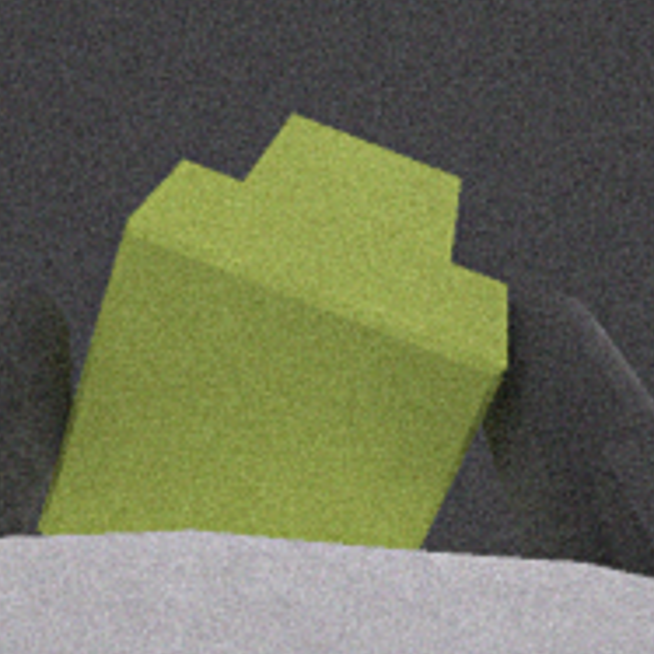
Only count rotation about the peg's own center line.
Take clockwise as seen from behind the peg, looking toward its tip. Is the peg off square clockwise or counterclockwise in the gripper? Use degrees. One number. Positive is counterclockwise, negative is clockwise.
-18
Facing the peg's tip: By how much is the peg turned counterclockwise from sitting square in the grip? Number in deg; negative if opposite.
18
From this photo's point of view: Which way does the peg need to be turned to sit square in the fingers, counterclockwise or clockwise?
counterclockwise
